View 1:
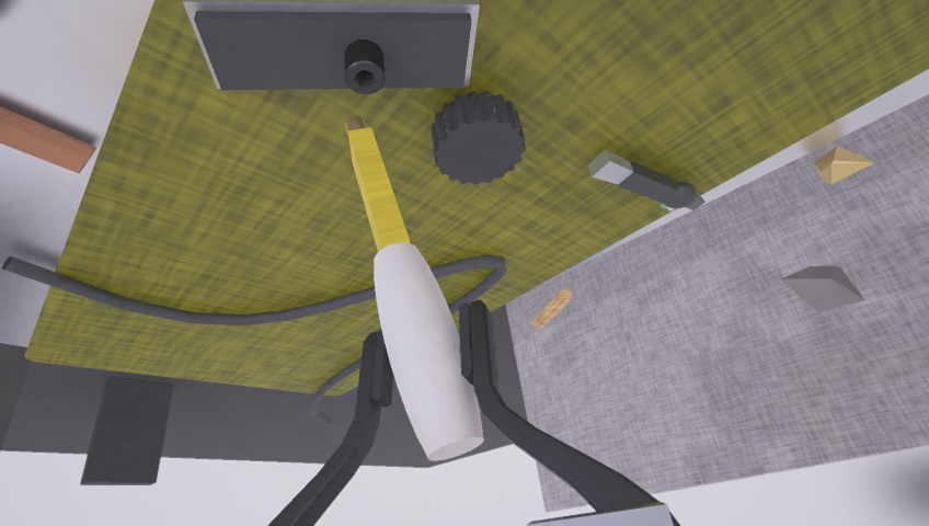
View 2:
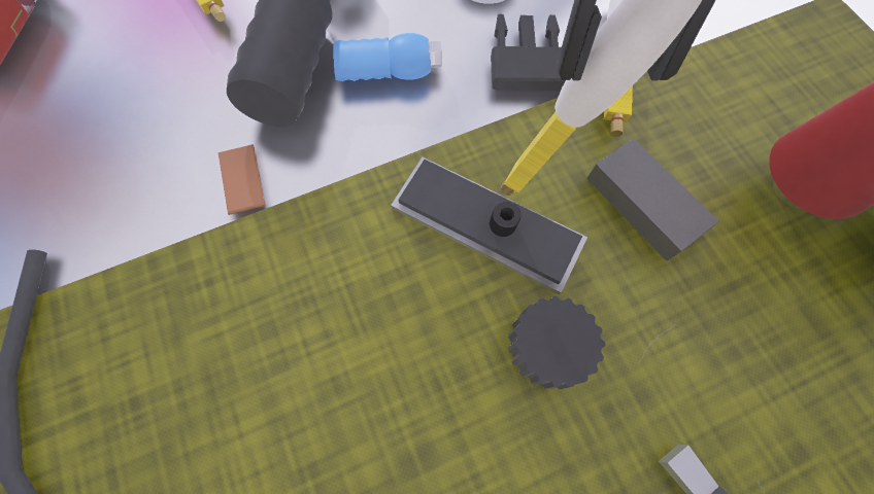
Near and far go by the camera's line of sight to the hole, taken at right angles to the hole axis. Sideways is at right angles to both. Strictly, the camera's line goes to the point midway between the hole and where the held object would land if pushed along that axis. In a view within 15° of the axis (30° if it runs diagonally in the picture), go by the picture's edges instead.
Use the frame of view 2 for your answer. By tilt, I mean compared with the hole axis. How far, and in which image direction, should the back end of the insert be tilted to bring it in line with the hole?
11.1° to the left
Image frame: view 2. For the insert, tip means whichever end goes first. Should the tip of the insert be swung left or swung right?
It should be swung right.
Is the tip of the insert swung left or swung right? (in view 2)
It's swung left.
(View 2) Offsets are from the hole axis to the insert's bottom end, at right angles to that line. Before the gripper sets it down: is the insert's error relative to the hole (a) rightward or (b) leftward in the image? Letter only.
b
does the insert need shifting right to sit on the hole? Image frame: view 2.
yes
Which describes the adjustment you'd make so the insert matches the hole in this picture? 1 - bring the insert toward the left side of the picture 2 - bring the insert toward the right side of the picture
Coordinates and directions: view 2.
2
